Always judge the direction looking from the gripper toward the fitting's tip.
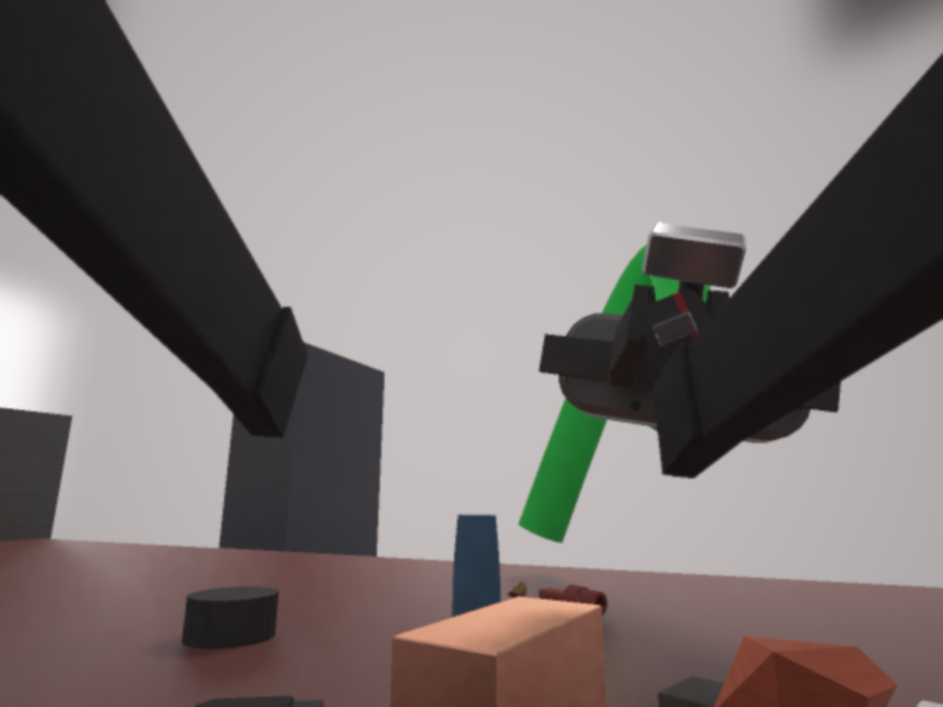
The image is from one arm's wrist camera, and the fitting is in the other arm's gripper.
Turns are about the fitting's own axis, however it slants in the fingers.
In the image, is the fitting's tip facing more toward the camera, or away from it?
toward

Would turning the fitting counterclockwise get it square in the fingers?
yes
